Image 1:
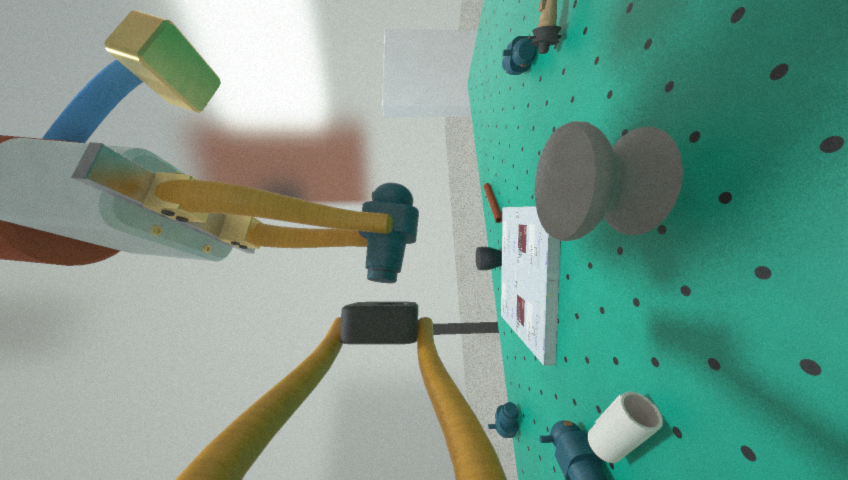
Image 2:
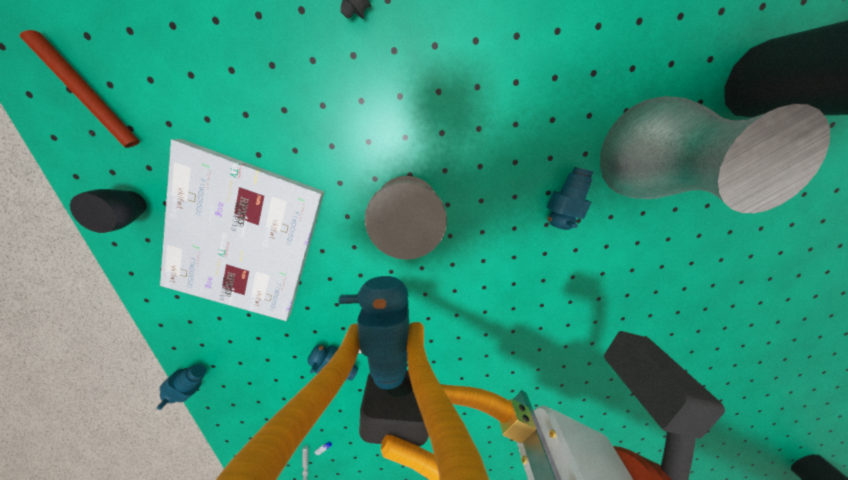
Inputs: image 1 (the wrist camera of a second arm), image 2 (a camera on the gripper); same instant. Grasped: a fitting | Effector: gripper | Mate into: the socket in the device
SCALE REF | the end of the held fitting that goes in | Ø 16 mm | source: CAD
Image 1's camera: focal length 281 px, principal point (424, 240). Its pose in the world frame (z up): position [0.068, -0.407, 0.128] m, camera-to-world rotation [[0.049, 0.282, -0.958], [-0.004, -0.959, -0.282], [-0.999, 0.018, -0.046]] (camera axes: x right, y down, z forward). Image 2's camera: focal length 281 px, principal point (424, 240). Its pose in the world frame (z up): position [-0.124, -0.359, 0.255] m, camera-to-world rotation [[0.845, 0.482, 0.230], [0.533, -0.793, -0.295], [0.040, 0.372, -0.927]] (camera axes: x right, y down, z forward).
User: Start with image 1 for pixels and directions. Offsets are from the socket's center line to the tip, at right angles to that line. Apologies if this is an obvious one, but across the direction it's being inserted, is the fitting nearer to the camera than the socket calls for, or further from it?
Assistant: further
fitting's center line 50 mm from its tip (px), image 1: (393, 196)
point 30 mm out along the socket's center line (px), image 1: (394, 245)
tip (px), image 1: (381, 280)
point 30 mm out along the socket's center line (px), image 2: (403, 341)
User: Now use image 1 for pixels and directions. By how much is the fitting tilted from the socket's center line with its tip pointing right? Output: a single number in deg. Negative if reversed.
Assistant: -6
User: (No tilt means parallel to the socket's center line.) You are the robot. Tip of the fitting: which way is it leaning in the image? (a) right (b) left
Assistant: b
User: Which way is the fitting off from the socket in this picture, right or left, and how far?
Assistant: Left, 6.2 mm
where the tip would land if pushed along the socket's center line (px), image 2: (387, 394)
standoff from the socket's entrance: 0.0115 m
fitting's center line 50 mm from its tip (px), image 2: (383, 290)
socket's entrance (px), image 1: (393, 303)
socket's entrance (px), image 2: (398, 384)
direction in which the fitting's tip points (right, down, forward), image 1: [-0.09, 0.95, -0.30]
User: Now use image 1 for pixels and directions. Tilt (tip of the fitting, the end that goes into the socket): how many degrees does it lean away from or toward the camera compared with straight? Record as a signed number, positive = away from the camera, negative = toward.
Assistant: -8°
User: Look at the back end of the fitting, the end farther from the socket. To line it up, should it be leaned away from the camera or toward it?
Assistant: Toward it
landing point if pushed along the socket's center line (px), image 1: (381, 302)
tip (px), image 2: (389, 378)
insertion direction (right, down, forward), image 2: [-0.12, 0.93, 0.34]
